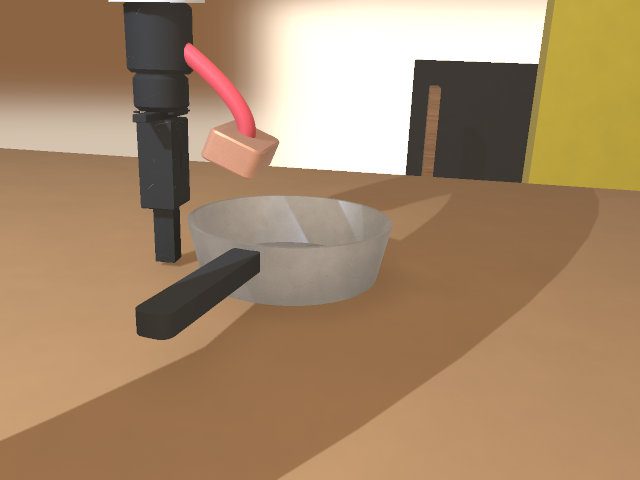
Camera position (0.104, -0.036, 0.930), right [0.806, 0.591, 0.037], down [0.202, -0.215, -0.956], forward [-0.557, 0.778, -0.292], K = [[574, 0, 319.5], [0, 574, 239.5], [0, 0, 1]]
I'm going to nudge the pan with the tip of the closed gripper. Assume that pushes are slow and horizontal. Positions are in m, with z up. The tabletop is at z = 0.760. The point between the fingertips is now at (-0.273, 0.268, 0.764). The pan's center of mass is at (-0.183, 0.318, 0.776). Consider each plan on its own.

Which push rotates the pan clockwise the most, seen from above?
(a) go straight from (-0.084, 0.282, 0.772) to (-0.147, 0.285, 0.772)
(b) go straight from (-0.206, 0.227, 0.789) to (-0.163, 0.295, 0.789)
(a)

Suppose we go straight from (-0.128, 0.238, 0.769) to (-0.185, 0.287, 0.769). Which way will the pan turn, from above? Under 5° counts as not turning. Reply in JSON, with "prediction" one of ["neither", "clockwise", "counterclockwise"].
{"prediction": "clockwise"}

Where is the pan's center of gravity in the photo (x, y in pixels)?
(286, 255)

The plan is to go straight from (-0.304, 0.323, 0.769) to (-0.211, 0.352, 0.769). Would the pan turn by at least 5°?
Yes

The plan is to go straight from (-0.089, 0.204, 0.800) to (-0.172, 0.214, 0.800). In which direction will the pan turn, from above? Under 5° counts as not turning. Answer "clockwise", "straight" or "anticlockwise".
clockwise
